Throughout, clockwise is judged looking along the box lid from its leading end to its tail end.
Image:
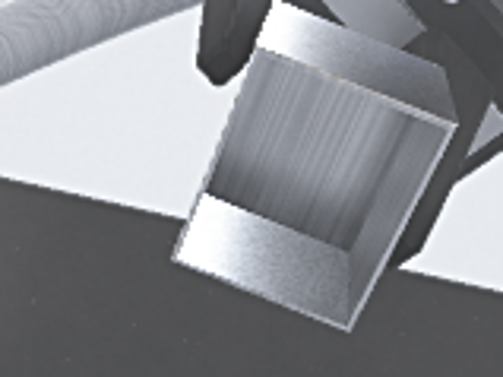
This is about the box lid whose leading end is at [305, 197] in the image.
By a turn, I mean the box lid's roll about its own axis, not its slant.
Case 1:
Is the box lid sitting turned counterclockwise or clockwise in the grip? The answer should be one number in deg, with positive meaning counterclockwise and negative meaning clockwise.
26
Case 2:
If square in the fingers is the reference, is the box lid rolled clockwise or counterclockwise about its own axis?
Counterclockwise
